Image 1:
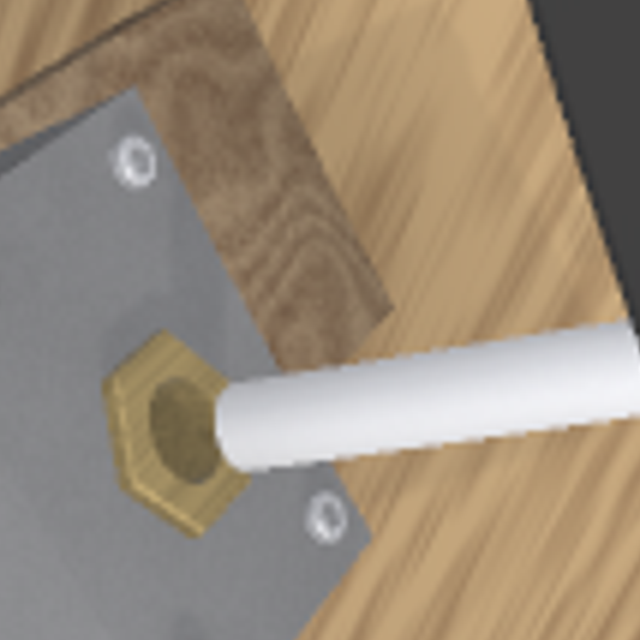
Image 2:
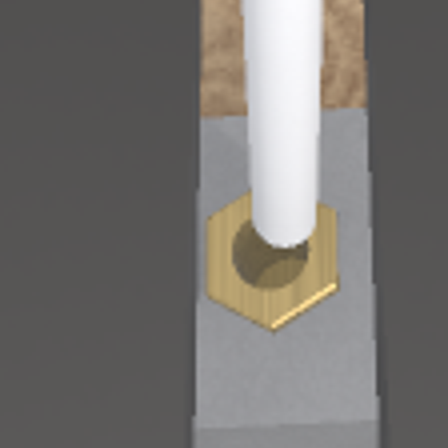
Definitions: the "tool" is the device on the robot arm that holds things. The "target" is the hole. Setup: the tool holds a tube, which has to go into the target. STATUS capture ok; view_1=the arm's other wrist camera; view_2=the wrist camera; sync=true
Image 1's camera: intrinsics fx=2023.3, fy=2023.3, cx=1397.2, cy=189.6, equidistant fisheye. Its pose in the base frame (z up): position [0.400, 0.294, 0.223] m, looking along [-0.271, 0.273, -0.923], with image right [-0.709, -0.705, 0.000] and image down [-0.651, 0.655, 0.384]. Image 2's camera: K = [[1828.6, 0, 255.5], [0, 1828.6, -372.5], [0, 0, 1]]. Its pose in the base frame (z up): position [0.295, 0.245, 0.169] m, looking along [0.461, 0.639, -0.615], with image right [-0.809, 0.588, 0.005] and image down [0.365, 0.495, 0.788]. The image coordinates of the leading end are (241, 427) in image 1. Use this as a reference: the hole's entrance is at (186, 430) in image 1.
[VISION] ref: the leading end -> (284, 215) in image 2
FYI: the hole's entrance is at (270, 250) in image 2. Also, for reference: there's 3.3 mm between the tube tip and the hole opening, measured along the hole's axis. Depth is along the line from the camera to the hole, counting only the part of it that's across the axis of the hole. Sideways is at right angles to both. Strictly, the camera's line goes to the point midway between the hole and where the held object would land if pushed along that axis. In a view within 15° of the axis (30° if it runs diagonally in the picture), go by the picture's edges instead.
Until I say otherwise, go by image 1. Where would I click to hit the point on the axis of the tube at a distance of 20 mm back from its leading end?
(431, 398)

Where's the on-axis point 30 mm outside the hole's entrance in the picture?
(454, 337)

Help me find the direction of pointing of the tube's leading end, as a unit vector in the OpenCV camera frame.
[-0.98, 0.16, 0.07]

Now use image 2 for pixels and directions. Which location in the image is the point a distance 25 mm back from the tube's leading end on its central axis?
(283, 128)

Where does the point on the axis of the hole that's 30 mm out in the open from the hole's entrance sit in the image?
(225, 151)

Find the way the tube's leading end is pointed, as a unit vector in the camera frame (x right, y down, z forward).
[0.02, 0.62, 0.79]

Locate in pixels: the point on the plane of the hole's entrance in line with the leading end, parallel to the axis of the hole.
(288, 225)

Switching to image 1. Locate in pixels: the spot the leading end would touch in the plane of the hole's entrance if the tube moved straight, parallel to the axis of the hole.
(214, 436)

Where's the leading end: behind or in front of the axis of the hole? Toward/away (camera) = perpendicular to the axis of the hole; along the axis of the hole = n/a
Behind

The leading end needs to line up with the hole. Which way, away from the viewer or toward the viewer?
Toward

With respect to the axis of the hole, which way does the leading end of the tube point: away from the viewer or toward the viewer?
Toward

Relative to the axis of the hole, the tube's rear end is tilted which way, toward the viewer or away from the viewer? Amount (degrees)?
3° away

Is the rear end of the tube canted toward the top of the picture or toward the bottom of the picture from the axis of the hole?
Down

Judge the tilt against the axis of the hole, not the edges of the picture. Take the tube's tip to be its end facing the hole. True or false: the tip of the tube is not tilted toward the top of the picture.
False

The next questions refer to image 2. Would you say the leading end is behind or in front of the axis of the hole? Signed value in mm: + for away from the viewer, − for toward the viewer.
2

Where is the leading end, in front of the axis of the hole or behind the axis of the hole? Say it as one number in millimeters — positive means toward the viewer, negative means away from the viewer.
-2
